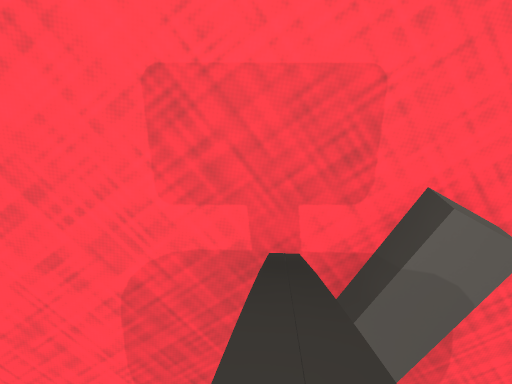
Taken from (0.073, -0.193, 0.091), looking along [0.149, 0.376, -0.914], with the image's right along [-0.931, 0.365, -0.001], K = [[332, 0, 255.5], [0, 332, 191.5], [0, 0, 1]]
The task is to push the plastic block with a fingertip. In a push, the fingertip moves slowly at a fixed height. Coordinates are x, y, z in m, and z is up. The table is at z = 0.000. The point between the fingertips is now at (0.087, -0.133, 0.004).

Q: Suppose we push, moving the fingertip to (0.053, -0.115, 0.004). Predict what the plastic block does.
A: It slides, and turns clockwise by about 25° (seen from above).
